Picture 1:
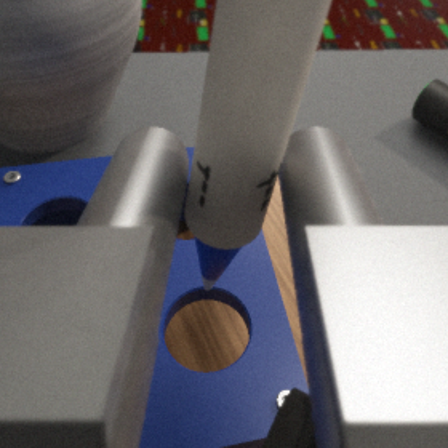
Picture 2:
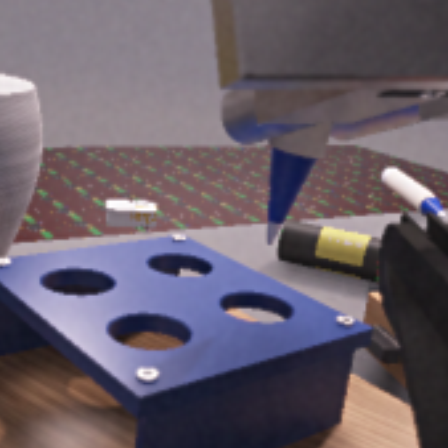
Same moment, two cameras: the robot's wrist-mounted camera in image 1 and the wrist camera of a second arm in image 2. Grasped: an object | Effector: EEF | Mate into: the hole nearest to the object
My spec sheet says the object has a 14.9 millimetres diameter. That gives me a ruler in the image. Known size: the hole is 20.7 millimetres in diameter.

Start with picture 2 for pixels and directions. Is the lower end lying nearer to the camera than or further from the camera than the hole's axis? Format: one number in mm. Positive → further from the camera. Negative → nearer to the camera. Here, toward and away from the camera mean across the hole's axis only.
-1.5

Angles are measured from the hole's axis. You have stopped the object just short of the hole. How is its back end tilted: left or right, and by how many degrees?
Right, 7°

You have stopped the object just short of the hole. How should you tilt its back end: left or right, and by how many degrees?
Left, 7°

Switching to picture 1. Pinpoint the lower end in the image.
(207, 287)

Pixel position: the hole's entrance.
(207, 327)

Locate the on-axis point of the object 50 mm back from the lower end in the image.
(244, 126)

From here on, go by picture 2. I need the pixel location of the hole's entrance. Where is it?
(256, 306)

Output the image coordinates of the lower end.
(269, 244)

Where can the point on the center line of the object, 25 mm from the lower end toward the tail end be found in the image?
(293, 155)

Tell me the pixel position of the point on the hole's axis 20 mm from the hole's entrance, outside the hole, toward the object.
(266, 238)

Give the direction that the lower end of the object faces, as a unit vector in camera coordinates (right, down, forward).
[-0.23, 0.92, 0.32]

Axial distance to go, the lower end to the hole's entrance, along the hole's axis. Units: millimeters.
19.0 mm

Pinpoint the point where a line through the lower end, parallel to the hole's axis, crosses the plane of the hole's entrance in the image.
(260, 308)

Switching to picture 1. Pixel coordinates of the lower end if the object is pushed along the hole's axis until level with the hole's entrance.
(206, 334)
